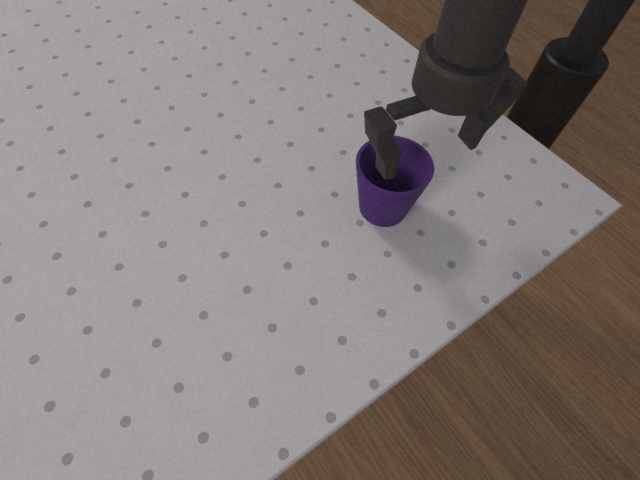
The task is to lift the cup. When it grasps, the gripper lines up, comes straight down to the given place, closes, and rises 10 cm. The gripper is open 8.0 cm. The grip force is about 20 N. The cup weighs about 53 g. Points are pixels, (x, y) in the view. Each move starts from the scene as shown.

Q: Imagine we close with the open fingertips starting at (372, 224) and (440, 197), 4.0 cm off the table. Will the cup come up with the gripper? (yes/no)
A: no

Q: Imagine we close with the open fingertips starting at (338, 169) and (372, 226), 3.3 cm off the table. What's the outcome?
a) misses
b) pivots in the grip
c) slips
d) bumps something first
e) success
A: c
